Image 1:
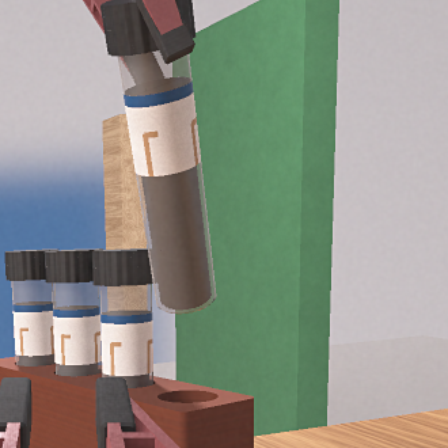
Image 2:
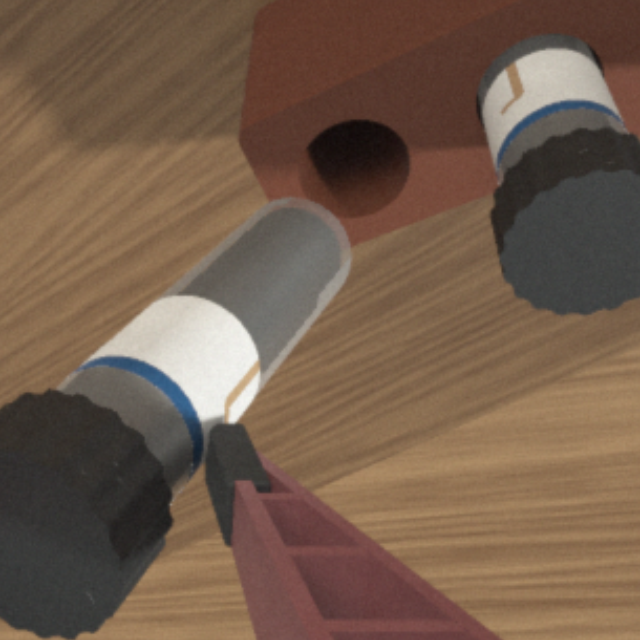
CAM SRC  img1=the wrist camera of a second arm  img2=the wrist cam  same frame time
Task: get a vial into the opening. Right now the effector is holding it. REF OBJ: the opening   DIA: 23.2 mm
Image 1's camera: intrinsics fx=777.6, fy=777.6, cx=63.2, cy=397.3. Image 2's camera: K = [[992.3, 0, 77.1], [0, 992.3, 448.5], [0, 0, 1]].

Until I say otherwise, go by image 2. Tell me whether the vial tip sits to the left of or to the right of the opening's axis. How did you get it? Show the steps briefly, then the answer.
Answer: Tip at (296, 252), opening at (353, 170)
Gap along the axis ≈ 37.4 mm
Pushed straight in, it lands at (300, 156)
Its miss has a component of 54.0 px to the left
Scale that way ≈ 4.81 px/mm
Offset = 54.0 / 4.81 = 11.2 mm
So: left
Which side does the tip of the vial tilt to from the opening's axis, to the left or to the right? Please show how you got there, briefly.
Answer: Tip at (296, 252)
50 mm back along its center line: (190, 363)
If it were straight, that would be at (288, 431)
The difference has a component of 95.1 px to the left
At about 6.64 px/mm, that's 95.1 / 6.64 = 14.3 mm
Its tail end leans asin(14.3 / 50) = 17° that way, so its tip points to the right
So: right
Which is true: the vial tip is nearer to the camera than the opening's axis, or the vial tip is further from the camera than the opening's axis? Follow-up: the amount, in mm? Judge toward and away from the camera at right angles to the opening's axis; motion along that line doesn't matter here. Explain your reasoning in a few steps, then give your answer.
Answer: Image 2: tip at (296, 252), opening at (353, 170)
Image 1: tip at (186, 301), opening at (187, 396)
Let g be the gap along the axis, d the offset away from image 2's camera, and s the offset to the right in image 2
s ≈ -11.2 mm
In image 2 it looks 13.7 mm out along the axis: 0.48 g + 0.88 d + 0.05 s = 13.7
In image 1 it looks 34.0 mm out along the axis: 0.98 g + 0.07 d + 0.2 s = 34.0
Solving: g = 37.3 mm, d = -4.1 mm
So: nearer, 4.1 mm
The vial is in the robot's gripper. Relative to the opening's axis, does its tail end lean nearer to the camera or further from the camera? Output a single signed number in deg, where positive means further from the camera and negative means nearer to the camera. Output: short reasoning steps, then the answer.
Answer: Tip at (296, 252)
50 mm back along its center line: (190, 363)
If it were straight, that would be at (288, 431)
The difference has a component of 55.0 px nearer to the camera
At about 5.01 px/mm, that's 55.0 / 5.01 = 11.0 mm
Its tail end leans asin(11.0 / 50) = 13° that way, so its tip points further from the camera
So: -13
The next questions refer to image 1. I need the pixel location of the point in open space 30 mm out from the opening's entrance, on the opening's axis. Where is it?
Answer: (187, 318)
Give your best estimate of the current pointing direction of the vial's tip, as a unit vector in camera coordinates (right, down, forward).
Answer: [0.20, 0.84, 0.51]
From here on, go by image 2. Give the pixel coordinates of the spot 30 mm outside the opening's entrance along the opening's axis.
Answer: (356, 246)
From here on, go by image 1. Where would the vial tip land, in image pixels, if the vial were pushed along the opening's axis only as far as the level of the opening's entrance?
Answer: (187, 403)
